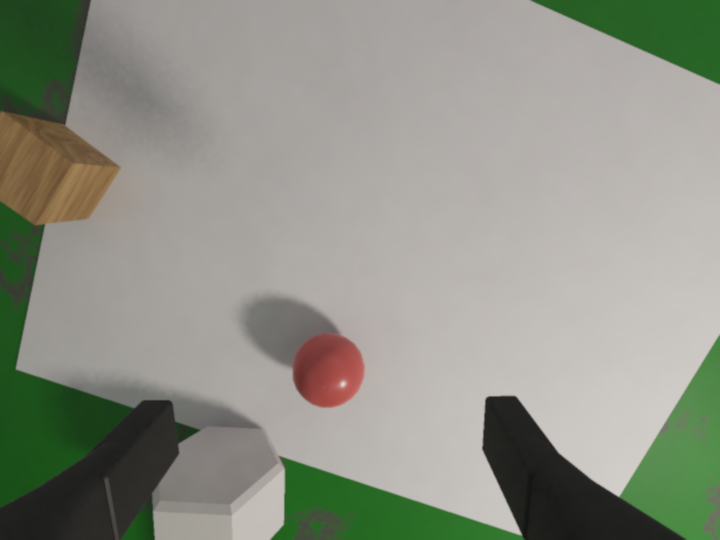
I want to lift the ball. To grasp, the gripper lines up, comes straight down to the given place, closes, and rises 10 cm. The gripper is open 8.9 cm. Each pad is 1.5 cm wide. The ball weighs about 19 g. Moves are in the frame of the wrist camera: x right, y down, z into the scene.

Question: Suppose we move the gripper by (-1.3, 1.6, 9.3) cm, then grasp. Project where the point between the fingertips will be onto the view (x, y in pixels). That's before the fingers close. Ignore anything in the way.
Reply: (318, 383)

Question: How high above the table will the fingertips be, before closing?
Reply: 2.3 cm

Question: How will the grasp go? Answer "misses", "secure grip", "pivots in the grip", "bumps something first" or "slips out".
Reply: secure grip
